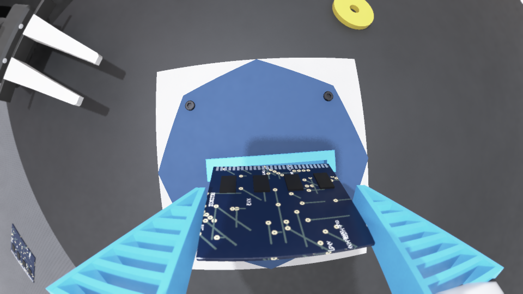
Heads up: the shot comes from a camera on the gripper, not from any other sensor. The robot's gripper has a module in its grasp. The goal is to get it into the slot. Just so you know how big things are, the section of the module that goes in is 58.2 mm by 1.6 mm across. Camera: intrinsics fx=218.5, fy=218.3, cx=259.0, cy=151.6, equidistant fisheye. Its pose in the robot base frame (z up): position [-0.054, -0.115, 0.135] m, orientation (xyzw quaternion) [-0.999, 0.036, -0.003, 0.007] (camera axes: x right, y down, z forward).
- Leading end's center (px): [272, 166]
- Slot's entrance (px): [272, 166]
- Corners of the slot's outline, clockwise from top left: [216, 167], [326, 159], [326, 163], [216, 171]
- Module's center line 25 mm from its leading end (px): [280, 198]
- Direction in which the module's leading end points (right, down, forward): [-0.07, -0.46, 0.89]

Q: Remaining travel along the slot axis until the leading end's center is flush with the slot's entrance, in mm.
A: Hard to tell when looking along the axis: about 0 to 12 mm. A side view would help.
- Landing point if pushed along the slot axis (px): [272, 166]
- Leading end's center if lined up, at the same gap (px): [272, 166]

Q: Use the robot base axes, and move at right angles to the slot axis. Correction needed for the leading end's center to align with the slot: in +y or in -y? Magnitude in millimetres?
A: 0.0 mm

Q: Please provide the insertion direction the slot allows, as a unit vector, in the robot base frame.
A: [0.00, 0.00, -1.00]

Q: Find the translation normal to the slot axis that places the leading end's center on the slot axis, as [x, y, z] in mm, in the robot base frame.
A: [0.0, 0.0, 0.0]

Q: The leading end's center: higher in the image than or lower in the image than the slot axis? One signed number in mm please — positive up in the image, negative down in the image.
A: 0.0

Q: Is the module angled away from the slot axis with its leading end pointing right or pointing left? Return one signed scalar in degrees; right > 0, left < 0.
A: -3.6

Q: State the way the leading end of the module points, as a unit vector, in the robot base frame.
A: [-0.03, 0.47, -0.88]

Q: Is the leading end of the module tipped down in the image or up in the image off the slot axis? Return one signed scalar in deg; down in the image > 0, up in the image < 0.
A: -28.0

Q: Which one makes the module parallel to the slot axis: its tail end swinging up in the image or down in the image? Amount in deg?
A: 28.0 degrees up

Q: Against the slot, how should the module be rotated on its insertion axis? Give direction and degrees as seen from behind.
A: Anticlockwise 3.8°

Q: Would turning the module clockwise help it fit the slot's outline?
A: No.
